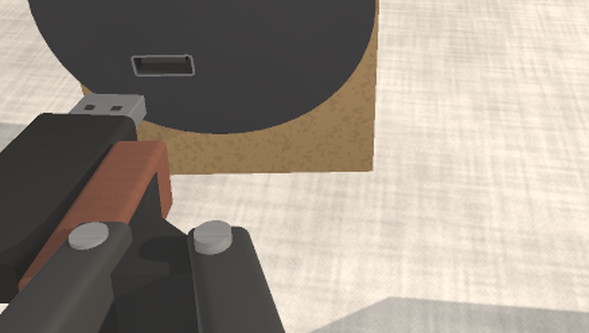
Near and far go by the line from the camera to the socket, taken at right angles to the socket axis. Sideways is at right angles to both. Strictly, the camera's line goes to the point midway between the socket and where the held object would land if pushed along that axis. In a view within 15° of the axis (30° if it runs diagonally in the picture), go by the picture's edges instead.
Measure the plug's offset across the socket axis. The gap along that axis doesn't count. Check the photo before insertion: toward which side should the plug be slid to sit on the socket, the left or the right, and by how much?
The right, 6 mm

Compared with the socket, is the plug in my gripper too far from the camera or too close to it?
It's too far from the camera.

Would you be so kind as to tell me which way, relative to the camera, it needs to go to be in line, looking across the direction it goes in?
Toward the camera

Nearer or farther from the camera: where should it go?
nearer

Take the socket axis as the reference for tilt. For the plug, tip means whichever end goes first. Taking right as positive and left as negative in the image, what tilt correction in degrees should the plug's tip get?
-10°

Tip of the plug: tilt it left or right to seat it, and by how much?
Left by 10°

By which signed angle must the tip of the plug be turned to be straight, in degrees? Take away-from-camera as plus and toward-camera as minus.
-9°

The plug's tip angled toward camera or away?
away
